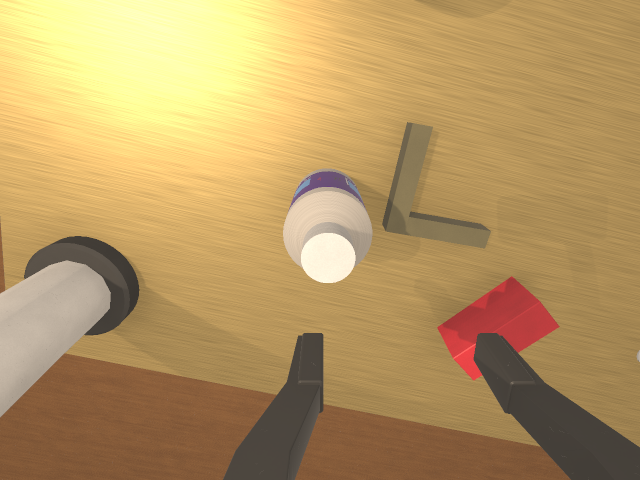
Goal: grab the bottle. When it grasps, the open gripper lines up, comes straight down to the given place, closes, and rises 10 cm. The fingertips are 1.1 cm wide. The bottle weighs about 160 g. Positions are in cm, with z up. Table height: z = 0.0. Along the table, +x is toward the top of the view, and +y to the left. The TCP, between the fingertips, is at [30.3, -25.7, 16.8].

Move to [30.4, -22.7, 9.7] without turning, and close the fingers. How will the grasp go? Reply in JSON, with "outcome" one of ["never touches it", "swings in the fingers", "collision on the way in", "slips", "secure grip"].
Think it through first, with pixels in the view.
Open fingertips: [273, 271] and [378, 271]
Their height above the table: 9.7 cm
Way in: clear.
The fingers overlap it by 2.4 cm from their tips.
They meet a corner or a slope.
That's too steep for friction to hold.
Answer: {"outcome": "slips"}

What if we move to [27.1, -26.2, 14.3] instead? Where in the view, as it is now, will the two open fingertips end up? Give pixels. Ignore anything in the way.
[332, 369] and [454, 369]

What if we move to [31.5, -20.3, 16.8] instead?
[188, 320] and [342, 320]
